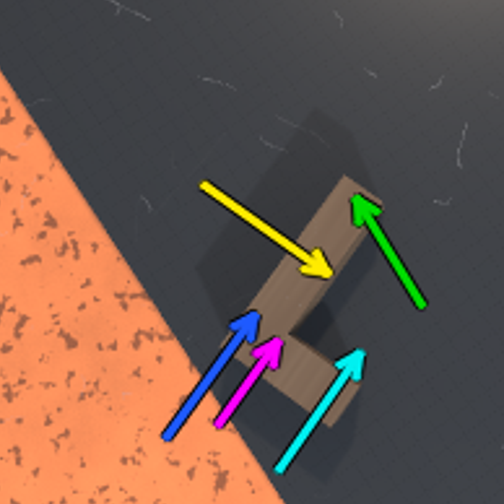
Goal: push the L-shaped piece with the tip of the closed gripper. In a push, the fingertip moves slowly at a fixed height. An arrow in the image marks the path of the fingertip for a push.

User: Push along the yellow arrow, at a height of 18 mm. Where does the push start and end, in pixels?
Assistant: From [204, 185] to [326, 272]

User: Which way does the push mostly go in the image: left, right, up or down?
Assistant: right

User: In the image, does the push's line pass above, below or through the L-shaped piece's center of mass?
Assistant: Above it

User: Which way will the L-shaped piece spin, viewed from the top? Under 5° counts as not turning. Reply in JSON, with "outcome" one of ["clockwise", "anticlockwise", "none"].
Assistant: {"outcome": "clockwise"}
